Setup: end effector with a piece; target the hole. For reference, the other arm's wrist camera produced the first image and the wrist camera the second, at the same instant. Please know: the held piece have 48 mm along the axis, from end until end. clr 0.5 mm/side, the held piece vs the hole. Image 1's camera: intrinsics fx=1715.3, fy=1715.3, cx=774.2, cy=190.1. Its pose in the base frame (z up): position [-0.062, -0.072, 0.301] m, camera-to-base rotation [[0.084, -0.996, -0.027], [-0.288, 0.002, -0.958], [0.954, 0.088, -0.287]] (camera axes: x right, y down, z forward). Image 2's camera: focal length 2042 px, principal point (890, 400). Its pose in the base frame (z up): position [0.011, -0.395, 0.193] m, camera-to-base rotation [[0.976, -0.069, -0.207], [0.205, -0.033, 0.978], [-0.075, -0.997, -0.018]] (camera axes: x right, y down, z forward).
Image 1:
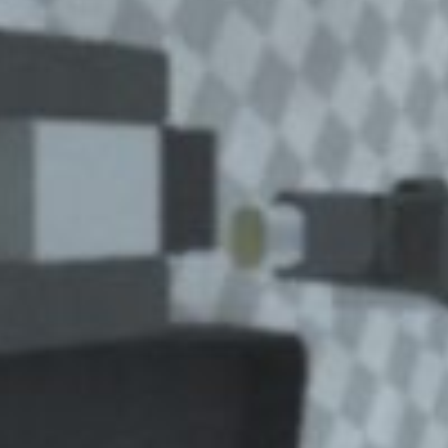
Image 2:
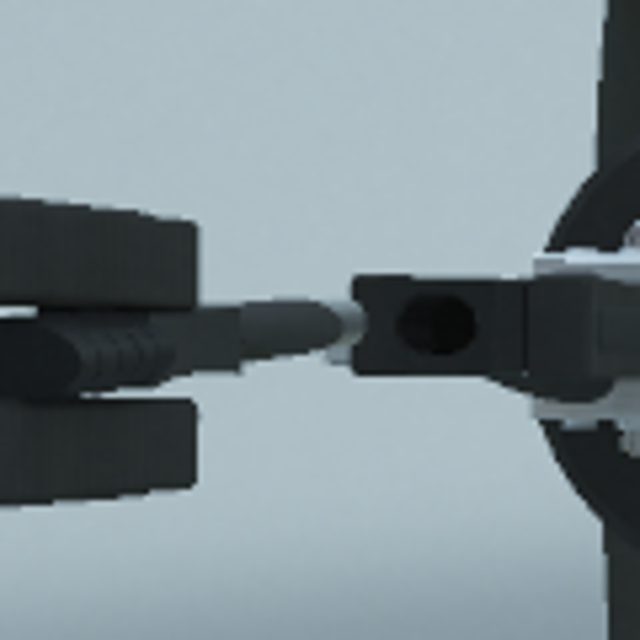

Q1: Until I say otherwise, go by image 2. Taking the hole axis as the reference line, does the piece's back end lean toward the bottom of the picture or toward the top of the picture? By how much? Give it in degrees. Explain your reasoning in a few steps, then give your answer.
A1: Tip at (333, 321)
30 mm back along its center line: (148, 344)
If it were straight, that would be at (147, 312)
The difference has a component of 32.0 px toward the bottom of the picture
At about 13.18 px/mm, that's 32.0 / 13.18 = 2.4 mm
Its back end leans asin(2.4 / 30) = 5° that way, so its tip points toward the top of the picture
Answer: 5° down
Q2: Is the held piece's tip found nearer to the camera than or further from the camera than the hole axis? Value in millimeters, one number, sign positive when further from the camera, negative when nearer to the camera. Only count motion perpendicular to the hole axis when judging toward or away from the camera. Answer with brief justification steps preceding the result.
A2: Image 2: tip at (333, 321), hole at (436, 325)
Image 1: tip at (248, 237), hole at (175, 190)
Let g be the gap along the axis, d the offset away from image 2's camera, and s the offset downward in image 2
s ≈ 0.2 mm
In image 2 it looks 9.2 mm out along the axis: 0.41 g + 0.91 d = 9.2
In image 1 it looks 7.0 mm out along the axis: 0.6 g + 0.03 d - 0.8 s = 7.0
Solving: g = 11.7 mm, d = 4.8 mm
Answer: 4.8
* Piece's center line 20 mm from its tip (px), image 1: (341, 232)
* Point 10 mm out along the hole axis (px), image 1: (238, 190)
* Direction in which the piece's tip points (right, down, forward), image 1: [-0.23, 0.00, -0.97]
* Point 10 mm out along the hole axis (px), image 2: (390, 323)
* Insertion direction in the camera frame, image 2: [0.21, -0.01, 0.98]
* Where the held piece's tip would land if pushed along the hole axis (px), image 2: (389, 324)
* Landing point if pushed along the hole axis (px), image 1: (175, 240)
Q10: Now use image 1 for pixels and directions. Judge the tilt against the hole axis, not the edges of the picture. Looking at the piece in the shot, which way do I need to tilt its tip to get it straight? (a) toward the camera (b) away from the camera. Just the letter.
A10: b
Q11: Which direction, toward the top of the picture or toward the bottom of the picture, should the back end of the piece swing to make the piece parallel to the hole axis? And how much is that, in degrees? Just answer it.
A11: 0°
